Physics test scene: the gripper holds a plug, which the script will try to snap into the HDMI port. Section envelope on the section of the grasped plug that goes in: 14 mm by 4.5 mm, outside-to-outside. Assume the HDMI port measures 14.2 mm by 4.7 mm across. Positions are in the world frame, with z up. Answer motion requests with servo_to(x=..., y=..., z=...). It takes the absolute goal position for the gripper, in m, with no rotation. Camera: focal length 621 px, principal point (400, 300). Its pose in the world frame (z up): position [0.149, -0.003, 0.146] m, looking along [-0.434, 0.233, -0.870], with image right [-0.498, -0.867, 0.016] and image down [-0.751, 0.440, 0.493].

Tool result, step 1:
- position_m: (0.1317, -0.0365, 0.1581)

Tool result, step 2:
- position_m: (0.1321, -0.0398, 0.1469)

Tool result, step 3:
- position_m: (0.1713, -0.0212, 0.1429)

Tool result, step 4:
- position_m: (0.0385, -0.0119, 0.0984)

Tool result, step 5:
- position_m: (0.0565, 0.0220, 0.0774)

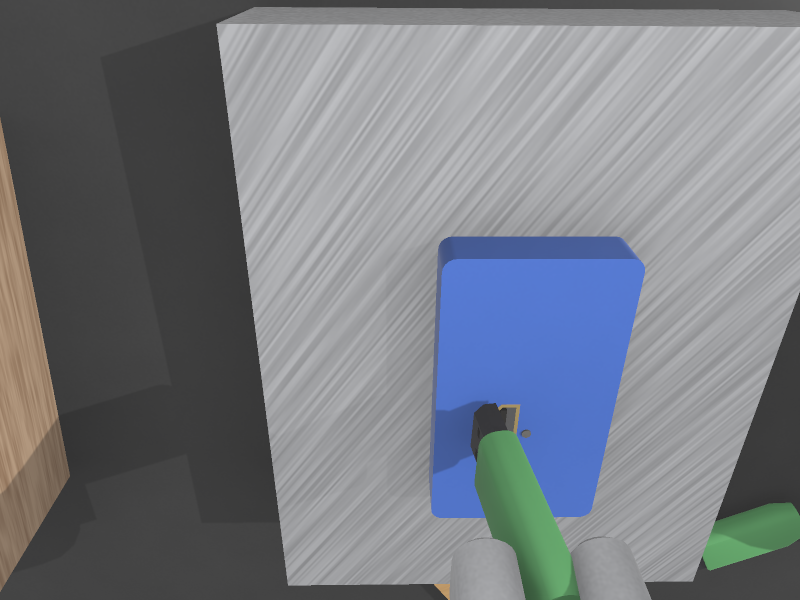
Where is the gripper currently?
(0.0565, 0.0220, 0.0774)
